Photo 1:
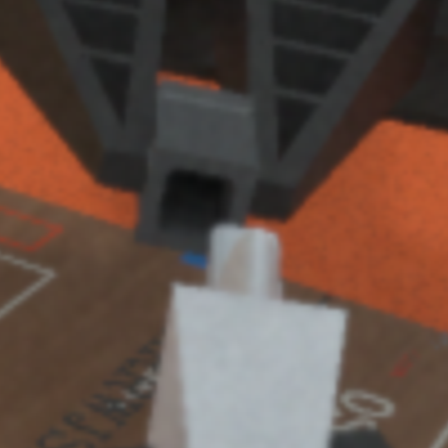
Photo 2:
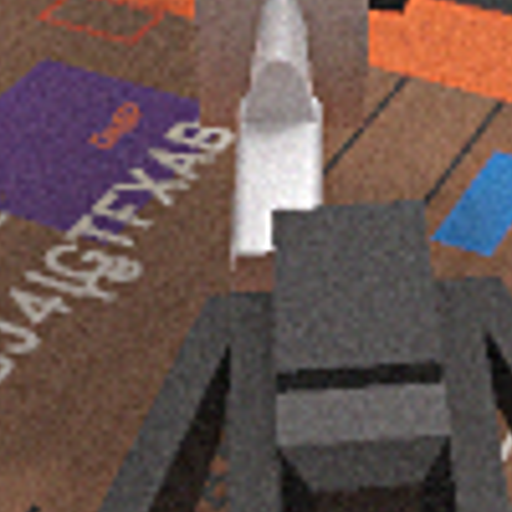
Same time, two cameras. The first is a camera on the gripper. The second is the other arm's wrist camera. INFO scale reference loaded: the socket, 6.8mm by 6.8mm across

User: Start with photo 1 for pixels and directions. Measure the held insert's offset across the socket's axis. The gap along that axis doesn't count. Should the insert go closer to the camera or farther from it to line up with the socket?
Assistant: Closer

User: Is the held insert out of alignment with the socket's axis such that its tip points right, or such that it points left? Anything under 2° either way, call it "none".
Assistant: none

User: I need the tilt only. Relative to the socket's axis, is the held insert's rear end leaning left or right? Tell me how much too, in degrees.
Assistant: Left, 1°

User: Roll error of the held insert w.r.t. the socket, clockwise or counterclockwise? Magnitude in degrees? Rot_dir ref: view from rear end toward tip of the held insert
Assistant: Counterclockwise, 3°

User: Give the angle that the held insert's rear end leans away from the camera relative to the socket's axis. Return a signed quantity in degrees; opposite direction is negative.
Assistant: -1
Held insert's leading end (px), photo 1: [241, 258]
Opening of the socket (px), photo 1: [196, 205]
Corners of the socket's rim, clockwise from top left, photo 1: [168, 165], [238, 179], [223, 244], [153, 230]
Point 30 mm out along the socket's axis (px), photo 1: [196, 340]
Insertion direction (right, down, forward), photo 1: [0.00, -0.44, 0.90]
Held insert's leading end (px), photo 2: [277, 285]
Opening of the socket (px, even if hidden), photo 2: [351, 262]
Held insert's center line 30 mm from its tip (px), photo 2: [282, 40]
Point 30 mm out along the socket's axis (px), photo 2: [335, 18]
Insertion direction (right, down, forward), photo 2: [0.05, 0.62, -0.79]
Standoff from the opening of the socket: 2.2 mm
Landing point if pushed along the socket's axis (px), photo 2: [278, 306]
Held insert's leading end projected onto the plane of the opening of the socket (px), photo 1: [241, 249]
